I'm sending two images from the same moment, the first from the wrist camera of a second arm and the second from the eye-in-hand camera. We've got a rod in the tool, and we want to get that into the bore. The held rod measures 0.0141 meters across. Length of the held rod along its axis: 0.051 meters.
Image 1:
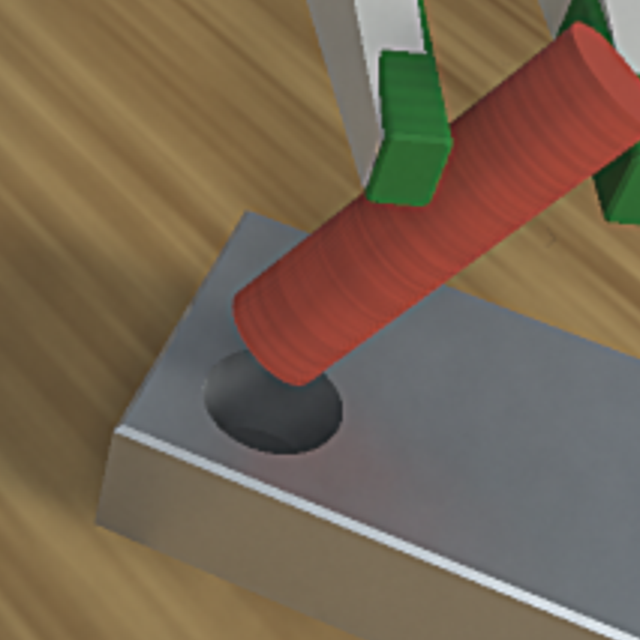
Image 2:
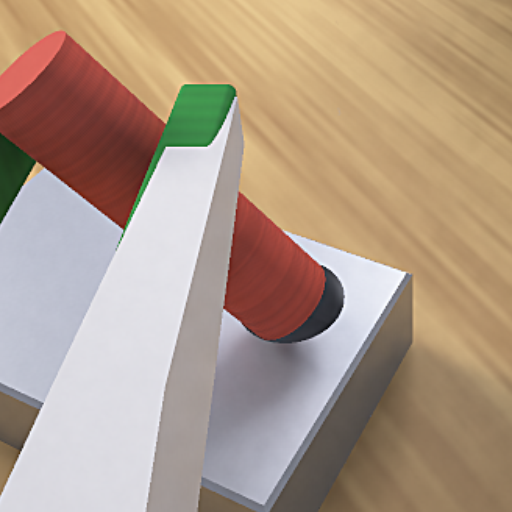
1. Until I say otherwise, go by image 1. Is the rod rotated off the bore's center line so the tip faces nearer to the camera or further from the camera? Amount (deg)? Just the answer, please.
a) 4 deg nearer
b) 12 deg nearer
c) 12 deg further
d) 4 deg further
b
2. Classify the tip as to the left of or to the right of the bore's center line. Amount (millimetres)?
2.2 mm left
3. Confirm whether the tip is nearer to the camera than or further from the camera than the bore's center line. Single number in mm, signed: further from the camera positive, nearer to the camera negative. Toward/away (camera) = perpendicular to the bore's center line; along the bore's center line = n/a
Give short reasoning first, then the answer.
Image 1: tip at x=273, y=336, bore at x=273, y=400
Image 2: tip at x=288, y=299, bore at x=290, y=299
Let g be the gap along the axis, d the offset away from image 1's camera, and s the offset to the right in image 1
s ≈ -2.2 mm
In image 1 it looks 7.5 mm out along the axis: 0.69 g + 0.72 d + 0.01 s = 7.5
In image 2 it looks 0.1 mm out along the axis: 0.65 g - 0.66 d + 0.37 s = 0.1
Solving: g = 6.1 mm, d = 4.6 mm
Answer: 4.6
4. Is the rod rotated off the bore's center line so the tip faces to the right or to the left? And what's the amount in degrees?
32 deg left
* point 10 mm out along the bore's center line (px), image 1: x=290, y=344
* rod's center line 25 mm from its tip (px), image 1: x=428, y=218
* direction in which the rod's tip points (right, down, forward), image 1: [-0.64, 0.53, 0.55]
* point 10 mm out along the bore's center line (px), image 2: x=285, y=257
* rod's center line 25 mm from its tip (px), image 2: x=174, y=201
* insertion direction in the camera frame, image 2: [0.00, 0.77, 0.64]
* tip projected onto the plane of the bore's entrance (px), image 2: x=292, y=324
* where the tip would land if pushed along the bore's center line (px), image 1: x=263, y=370
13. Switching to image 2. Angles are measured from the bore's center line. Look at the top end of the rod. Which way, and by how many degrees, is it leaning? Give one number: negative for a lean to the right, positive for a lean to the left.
+33°
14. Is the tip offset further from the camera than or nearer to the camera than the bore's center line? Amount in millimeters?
5.1 mm nearer
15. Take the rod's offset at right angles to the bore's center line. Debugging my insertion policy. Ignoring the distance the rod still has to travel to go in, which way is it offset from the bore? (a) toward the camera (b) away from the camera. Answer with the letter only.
a
